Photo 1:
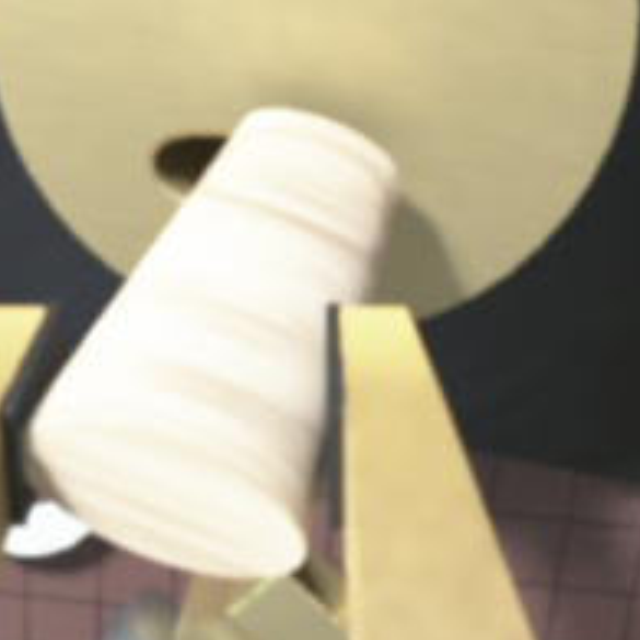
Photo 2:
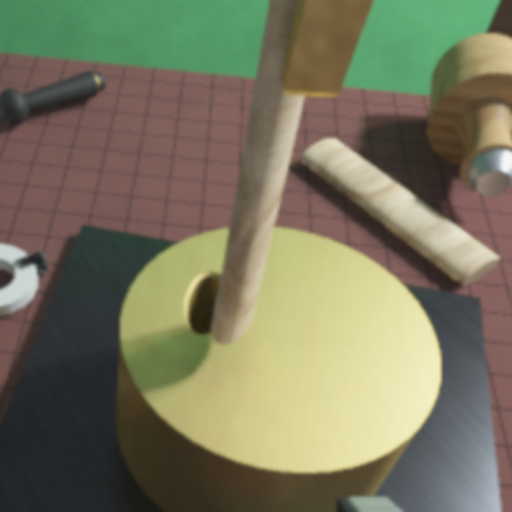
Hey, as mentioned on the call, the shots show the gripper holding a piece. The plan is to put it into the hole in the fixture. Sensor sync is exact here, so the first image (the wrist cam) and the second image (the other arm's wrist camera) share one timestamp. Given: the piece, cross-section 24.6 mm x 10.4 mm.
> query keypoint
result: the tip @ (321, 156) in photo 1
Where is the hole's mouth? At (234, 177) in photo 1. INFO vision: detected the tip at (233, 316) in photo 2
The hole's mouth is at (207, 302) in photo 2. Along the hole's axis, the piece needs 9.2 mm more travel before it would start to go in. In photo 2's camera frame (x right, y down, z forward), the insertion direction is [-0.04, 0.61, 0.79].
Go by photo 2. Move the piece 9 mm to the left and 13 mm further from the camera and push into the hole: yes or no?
No. Swing the piece's rear end 4 degrees nearer to the camera, pivoting on its tip. Twist it 10 degrees anticlockwise, as seen from its rear end. Then make that move, and guide it straight in.

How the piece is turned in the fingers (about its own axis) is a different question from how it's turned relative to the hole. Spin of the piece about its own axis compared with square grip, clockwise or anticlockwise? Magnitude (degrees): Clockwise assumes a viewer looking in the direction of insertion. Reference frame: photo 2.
Clockwise, 20 degrees

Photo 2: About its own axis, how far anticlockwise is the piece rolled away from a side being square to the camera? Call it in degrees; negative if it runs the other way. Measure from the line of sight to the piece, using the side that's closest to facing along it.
-9
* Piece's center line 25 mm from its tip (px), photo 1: (296, 208)
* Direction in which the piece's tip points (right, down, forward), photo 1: [0.15, -0.41, 0.90]
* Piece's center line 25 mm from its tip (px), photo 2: (247, 248)
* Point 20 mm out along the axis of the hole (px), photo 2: (215, 254)
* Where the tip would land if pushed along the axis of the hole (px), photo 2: (228, 337)
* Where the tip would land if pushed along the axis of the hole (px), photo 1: (324, 139)
